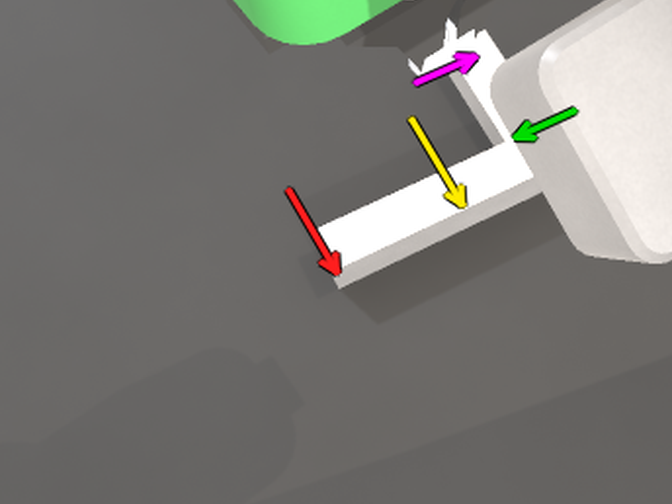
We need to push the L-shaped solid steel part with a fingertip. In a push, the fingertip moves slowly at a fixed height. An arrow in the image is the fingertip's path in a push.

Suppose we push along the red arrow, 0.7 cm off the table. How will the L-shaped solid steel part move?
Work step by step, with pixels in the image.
The push goes from (289, 190) to (336, 271).
In the image, it goes mostly down.
The center of mass is at (462, 165).
The push's line passes left of the center of mass.
Pushing down, left of the center of mass, turns it counterclockwise.
Answer: It slides, and turns counterclockwise by about 15° (seen from above).
